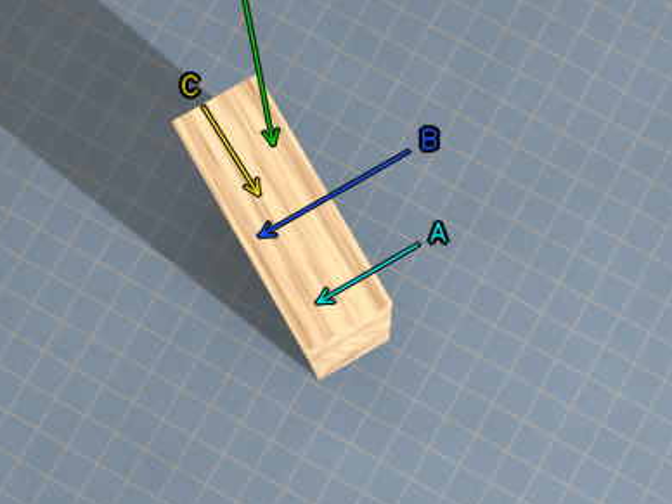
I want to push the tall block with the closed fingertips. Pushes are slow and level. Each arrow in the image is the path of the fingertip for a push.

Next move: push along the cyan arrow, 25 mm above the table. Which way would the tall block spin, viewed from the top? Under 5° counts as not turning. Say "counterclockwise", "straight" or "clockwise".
clockwise
